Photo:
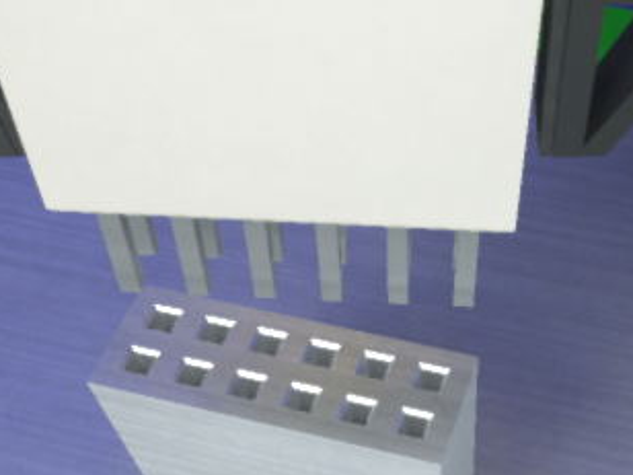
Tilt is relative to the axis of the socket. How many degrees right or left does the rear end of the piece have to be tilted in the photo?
6° left.
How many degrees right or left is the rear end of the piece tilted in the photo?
6° right.
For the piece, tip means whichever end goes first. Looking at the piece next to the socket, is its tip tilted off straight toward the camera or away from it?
Its tip is tilted off toward the camera.
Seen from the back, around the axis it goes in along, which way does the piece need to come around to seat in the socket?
Clockwise
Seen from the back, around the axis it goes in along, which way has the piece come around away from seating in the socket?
Counterclockwise
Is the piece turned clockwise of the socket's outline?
No.
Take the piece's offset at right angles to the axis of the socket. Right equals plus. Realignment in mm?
-3.4 mm
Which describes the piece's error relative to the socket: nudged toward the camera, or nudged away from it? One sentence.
It's nudged away from the camera.
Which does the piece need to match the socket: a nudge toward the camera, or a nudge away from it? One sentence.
It needs a nudge toward the camera.
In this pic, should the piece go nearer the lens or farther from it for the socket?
Nearer
